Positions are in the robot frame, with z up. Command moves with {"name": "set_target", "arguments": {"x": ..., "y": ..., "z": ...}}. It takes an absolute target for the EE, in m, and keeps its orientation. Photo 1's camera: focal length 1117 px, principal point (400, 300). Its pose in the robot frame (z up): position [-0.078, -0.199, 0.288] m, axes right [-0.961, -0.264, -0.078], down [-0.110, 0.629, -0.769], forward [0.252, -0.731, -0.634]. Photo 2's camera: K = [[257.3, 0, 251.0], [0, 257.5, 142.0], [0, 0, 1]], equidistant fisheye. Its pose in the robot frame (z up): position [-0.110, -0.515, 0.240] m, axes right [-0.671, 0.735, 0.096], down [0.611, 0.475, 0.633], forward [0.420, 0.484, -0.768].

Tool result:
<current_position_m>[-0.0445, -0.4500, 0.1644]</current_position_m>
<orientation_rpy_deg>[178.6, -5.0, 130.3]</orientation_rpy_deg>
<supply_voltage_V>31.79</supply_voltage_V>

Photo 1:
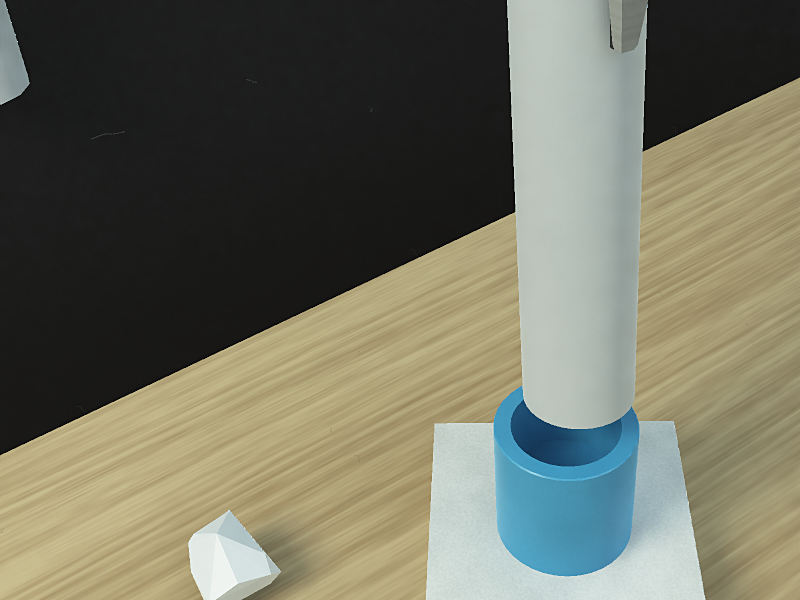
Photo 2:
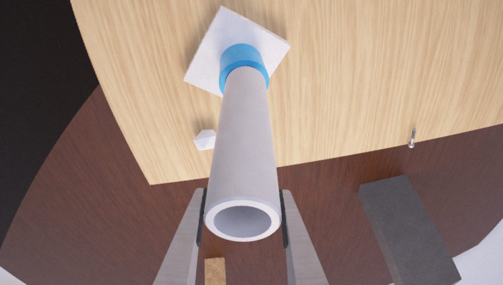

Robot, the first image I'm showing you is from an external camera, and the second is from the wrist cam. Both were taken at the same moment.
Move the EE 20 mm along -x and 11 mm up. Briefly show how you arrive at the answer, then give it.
Now at [-0.0445, -0.4500, 0.1644]
Move by [-0.0200, 0.0000, 0.0110]
x: -0.0445 - 0.0200 = -0.0645
y: -0.4500 + 0.0000 = -0.4500
z: 0.1644 + 0.0110 = 0.1754
Answer: {"name": "set_target", "arguments": {"x": -0.0645, "y": -0.4500, "z": 0.1754}}
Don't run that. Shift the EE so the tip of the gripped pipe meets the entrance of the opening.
{"name": "set_target", "arguments": {"x": -0.0413, "y": -0.4474, "z": 0.1525}}
